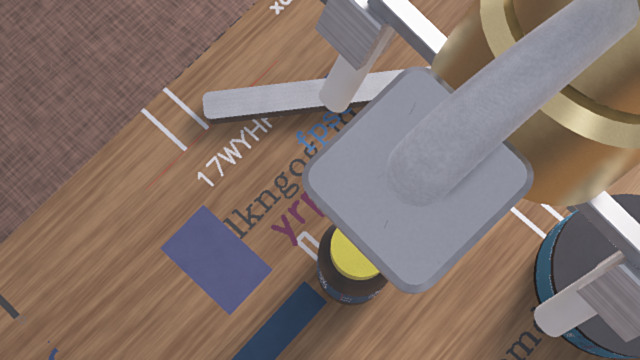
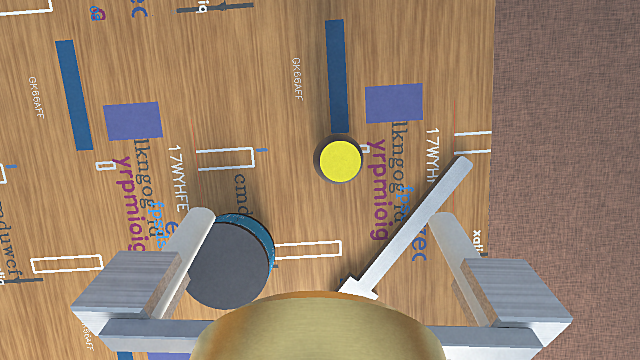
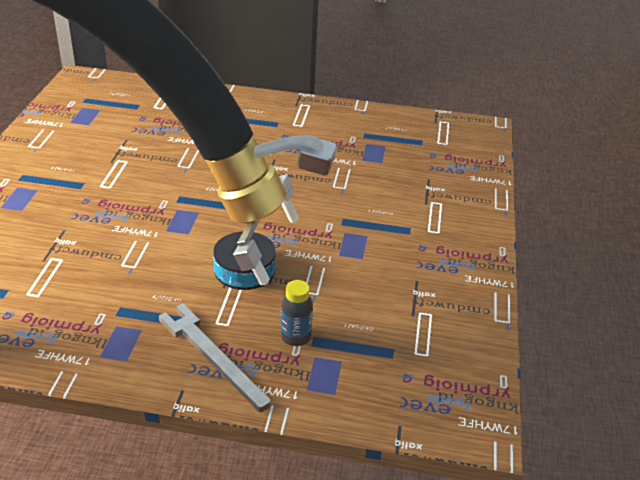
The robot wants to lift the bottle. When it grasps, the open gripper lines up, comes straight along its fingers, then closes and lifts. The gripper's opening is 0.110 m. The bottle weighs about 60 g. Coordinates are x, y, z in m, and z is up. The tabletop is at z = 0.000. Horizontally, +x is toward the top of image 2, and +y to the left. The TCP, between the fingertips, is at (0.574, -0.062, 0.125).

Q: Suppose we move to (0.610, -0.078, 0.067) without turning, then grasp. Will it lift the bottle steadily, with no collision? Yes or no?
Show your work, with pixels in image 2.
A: Open fingertips: (268, 144) and (419, 147)
Their height above the table: 0.067 m
Way in: clear.
The fingers overlap it by 0.018 m from their tips.
Width at the pads: 0.026 m
Once gripped, the pads press on it about 10° from head-on.
Weight: about 60 g
Center of mass: (336, 158)
The pads can hold that.
Answer: Yes
